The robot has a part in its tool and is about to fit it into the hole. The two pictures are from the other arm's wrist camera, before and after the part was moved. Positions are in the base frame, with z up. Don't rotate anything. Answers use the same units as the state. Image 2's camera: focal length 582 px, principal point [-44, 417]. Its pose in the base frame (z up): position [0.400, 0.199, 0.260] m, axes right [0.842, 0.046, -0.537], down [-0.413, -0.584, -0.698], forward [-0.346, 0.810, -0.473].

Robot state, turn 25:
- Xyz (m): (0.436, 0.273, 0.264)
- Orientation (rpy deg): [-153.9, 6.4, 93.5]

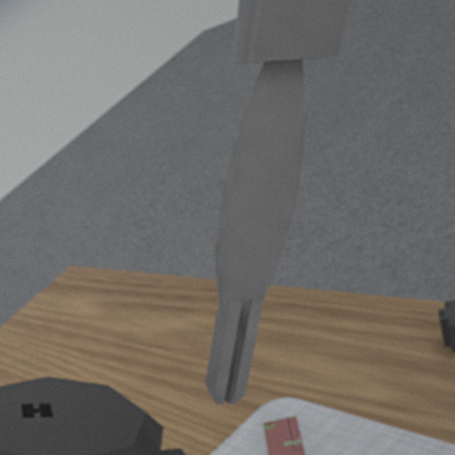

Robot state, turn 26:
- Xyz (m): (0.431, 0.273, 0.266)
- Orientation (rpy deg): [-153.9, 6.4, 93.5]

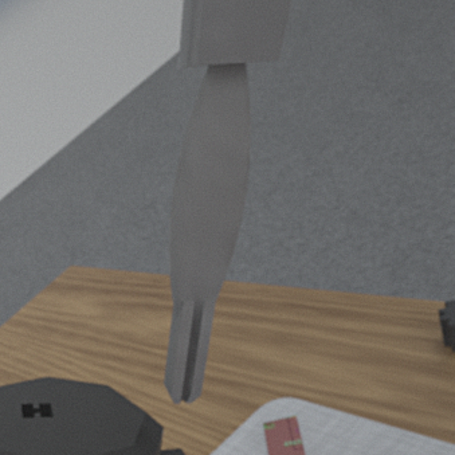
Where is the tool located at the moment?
(0.431, 0.273, 0.266)
